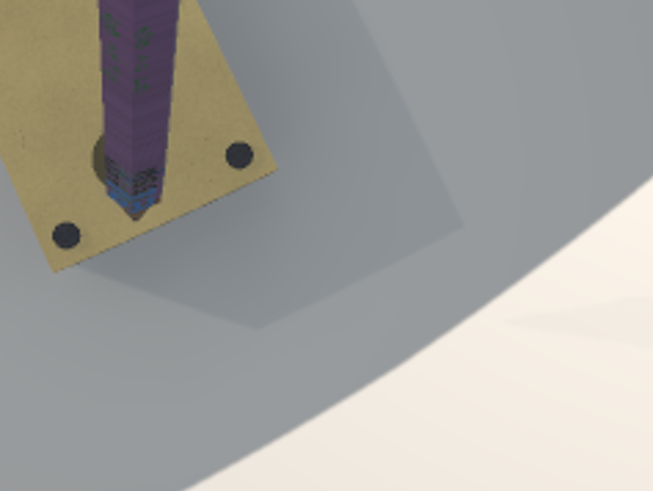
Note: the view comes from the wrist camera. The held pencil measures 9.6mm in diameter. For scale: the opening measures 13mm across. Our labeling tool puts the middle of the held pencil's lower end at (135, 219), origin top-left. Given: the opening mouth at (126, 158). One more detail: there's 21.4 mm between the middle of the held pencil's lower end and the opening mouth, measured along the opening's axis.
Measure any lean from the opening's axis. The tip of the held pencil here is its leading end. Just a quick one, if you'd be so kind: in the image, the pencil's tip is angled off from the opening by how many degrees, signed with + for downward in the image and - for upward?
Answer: +20°

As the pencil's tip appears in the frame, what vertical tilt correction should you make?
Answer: Tip tilted up

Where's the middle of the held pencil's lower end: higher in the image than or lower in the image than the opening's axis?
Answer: lower

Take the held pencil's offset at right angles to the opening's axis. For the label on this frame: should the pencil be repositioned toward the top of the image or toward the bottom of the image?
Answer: Top

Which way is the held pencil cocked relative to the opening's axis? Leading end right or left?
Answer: left

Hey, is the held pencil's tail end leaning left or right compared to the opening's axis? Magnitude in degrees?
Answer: right, 6°

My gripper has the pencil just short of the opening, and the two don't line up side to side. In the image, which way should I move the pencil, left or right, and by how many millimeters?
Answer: Left, 4 mm
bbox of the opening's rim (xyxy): [91, 124, 160, 193]
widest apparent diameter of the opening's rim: 69 px
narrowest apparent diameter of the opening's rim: 68 px
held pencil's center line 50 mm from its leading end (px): (138, 86)
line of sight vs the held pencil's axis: 19°
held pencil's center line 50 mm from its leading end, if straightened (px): (96, 226)
